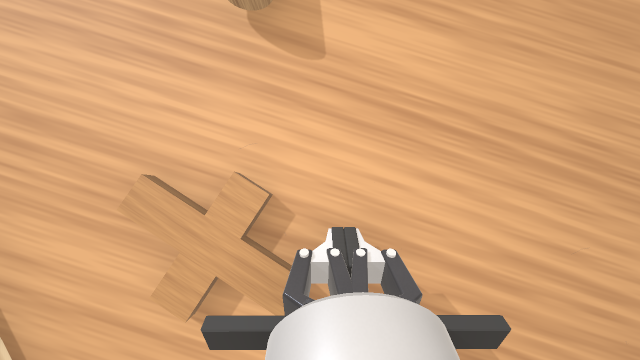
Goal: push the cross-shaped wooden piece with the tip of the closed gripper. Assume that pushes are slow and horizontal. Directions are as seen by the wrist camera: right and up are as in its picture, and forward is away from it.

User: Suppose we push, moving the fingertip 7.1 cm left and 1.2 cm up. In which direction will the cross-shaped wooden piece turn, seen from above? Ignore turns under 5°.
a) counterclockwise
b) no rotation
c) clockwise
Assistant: a

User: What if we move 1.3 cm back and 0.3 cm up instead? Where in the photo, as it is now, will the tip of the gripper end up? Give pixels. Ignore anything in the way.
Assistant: (345, 238)
